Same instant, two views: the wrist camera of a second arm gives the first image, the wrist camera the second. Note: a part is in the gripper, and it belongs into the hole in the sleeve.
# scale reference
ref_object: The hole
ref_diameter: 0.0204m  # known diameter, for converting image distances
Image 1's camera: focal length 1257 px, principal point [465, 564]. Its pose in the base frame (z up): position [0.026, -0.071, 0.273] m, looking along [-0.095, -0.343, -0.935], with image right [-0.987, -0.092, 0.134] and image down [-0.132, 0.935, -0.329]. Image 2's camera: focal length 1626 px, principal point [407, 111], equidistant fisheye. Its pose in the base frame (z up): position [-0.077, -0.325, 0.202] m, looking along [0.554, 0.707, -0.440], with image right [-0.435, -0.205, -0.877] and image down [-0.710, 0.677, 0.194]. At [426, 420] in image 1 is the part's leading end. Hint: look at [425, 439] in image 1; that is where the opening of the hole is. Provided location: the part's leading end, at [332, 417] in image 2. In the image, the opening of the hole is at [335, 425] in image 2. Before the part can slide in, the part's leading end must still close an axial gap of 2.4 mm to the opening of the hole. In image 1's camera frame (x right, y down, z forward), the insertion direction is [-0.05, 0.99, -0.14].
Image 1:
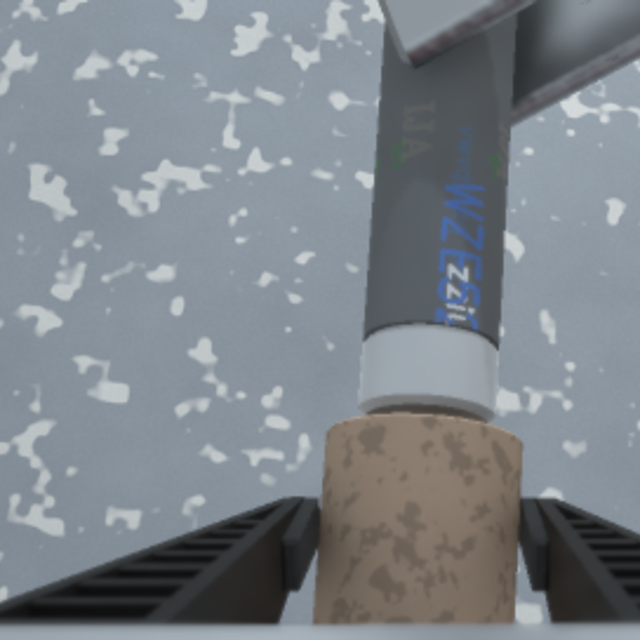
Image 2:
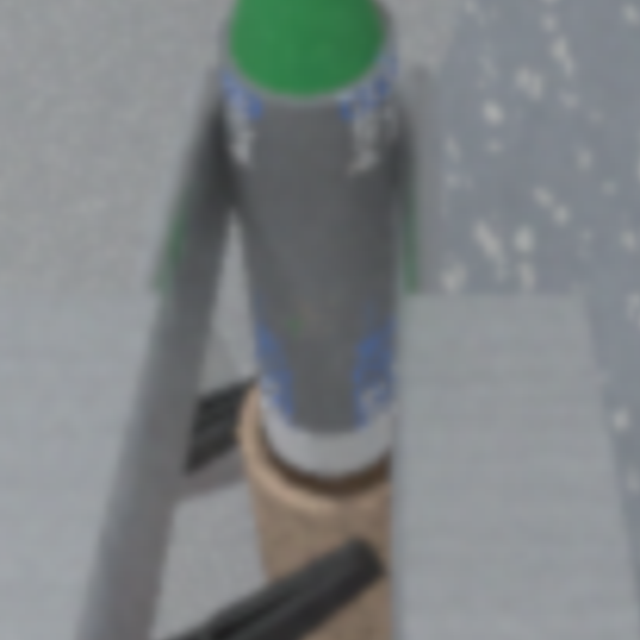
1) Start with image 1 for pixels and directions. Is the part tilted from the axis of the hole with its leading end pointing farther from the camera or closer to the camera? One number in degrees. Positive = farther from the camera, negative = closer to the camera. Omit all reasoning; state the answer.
0
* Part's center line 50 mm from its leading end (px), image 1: [448, 65]
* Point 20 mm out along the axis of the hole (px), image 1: [433, 293]
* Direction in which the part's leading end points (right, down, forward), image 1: [-0.05, 0.99, -0.14]
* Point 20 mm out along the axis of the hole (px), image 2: [330, 342]
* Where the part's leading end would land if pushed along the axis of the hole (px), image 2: [332, 427]
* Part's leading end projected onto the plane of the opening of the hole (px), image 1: [425, 438]
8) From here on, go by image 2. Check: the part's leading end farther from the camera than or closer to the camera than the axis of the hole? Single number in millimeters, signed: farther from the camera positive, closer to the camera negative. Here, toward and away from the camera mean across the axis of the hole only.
-0.2
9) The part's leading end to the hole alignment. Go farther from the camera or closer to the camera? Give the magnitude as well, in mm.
Farther, 0.2 mm
